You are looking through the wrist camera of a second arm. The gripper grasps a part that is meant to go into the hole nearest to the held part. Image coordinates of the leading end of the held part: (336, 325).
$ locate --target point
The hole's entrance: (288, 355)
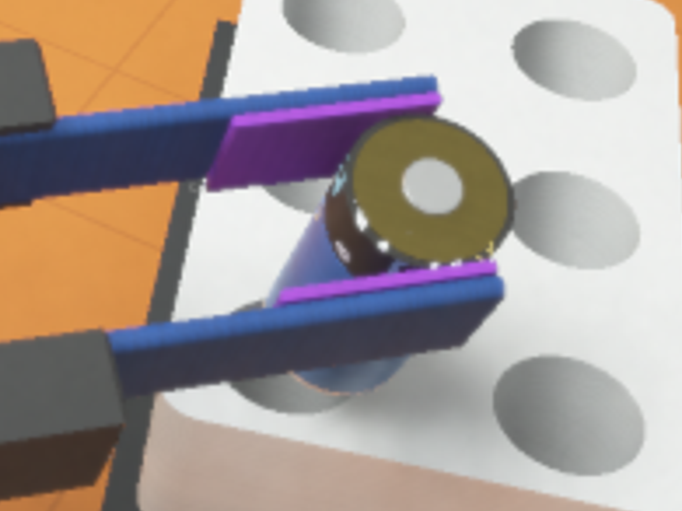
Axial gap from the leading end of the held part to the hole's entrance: 13 mm
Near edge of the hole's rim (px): (272, 410)
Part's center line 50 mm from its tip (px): (430, 189)
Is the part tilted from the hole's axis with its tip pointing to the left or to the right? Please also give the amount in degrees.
Left, 8°
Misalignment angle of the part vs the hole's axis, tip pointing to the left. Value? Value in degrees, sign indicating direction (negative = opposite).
+8
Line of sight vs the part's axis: 29°
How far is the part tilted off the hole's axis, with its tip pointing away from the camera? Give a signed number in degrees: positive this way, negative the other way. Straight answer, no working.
+16
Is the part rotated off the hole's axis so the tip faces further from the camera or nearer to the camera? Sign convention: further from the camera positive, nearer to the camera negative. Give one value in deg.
+16
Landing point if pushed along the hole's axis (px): (321, 374)
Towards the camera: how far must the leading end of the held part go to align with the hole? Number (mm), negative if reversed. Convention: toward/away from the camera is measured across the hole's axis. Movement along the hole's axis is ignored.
-2
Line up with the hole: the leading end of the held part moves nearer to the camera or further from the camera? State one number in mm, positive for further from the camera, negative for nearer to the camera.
+2
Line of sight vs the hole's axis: 42°
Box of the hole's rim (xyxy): [213, 298, 363, 414]
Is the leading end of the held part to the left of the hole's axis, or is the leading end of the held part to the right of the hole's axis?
Right
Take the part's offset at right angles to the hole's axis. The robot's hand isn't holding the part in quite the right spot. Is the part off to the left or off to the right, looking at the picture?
It's off to the right.
